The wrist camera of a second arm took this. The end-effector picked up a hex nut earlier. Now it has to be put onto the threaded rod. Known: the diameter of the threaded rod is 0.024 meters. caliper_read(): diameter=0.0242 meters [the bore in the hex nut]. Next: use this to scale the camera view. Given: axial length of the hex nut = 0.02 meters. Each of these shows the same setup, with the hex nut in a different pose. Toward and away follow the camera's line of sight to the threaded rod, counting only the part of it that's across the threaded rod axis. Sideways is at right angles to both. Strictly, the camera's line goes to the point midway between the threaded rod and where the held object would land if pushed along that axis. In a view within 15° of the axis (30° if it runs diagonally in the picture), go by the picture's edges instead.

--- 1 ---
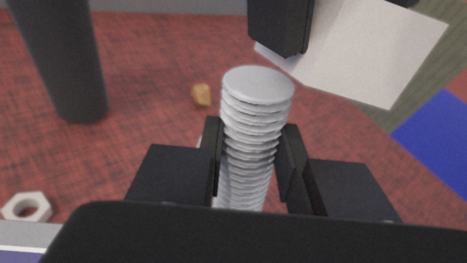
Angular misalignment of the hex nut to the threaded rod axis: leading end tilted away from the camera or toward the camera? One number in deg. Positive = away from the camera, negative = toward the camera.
-10

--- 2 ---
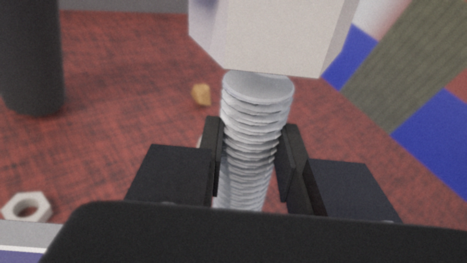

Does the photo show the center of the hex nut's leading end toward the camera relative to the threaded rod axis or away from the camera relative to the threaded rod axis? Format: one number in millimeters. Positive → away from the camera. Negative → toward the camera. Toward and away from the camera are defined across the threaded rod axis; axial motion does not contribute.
0.0

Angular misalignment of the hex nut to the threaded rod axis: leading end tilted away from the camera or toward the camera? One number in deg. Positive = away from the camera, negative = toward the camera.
0

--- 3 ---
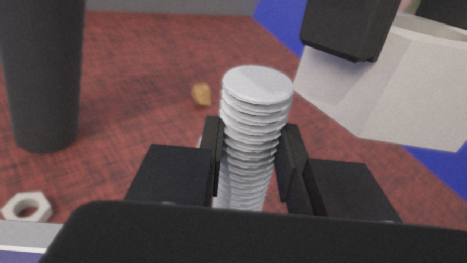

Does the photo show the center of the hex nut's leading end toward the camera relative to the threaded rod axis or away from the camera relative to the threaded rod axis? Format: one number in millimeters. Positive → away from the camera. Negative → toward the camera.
-3.1

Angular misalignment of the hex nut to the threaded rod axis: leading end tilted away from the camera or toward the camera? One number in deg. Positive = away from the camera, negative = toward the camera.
-5
